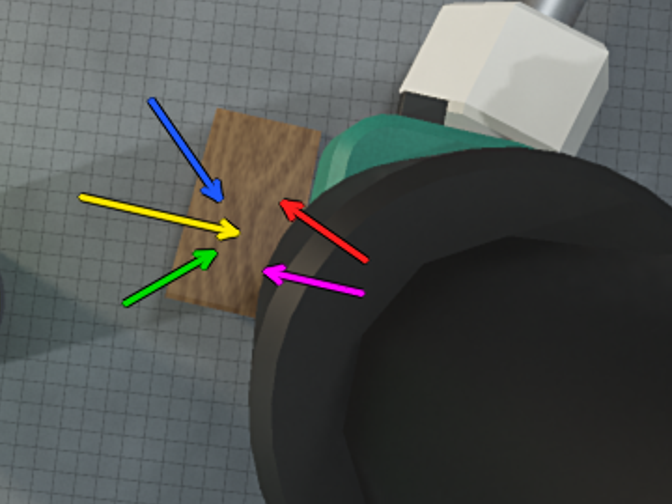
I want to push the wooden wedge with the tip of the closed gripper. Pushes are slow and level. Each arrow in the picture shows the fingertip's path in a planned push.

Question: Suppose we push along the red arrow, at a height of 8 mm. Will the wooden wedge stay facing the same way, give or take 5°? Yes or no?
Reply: No
